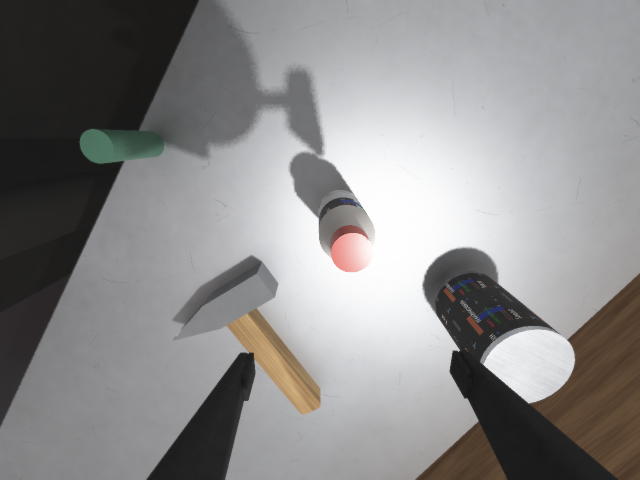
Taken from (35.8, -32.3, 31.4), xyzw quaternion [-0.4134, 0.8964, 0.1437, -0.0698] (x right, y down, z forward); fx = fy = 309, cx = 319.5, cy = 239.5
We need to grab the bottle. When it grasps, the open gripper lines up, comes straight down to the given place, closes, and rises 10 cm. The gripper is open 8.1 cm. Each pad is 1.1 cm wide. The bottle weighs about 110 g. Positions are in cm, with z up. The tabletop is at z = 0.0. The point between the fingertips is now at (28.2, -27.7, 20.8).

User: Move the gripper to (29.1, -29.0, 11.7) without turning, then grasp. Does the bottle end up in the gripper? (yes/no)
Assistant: yes

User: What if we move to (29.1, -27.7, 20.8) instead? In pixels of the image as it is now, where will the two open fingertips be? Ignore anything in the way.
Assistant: (238, 348) and (438, 346)

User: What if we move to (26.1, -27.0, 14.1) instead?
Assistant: (289, 315) and (416, 314)

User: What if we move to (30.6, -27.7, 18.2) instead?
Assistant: (229, 292) and (400, 291)

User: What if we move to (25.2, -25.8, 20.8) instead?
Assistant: (271, 425) and (452, 423)
